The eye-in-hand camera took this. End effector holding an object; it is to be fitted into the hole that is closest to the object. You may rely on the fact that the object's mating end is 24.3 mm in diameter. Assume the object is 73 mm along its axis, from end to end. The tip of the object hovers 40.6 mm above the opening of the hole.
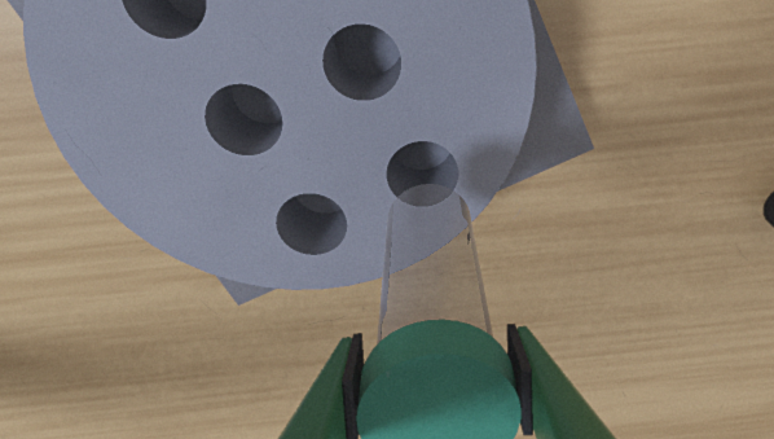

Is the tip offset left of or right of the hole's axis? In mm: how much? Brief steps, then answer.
Tip at x=429, y=220, hole at x=422, y=174
Gap along the axis ≈ 40.6 mm
Pushed straight in, it lands at x=426, y=163
Its miss has a component of 4.1 px right
Scale that way ≈ 2.81 px/mm
Offset = 4.1 / 2.81 = 1.5 mm
Final answer: 1.5 mm right
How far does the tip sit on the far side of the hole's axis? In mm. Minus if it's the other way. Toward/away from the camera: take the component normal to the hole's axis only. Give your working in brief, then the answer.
Tip at x=429, y=220, hole at x=422, y=174
Gap along the axis ≈ 40.6 mm
Pushed straight in, it lands at x=426, y=163
Its miss has a component of 10.7 px towards the camera
Scale that way ≈ 2.56 px/mm
Offset = 10.7 / 2.56 = 4.2 mm
Final answer: -4.2
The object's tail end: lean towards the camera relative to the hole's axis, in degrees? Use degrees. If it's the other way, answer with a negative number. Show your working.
Tip at x=429, y=220
50 mm back along its center line: x=434, y=333
If it were straight, that would be at x=435, y=335
The difference has a component of 2.3 px towards the camera
At about 3.76 px/mm, that's 2.3 / 3.76 = 0.6 mm
Its tail end leans asin(0.6 / 50) = 1° that way, so its tip points away from the camera
Final answer: 1
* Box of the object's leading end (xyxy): [391, 186, 466, 252]
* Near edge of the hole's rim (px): x=421, y=141
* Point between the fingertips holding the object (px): x=436, y=356
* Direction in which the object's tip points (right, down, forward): [-0.05, -0.37, 0.93]
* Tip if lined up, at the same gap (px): x=424, y=233
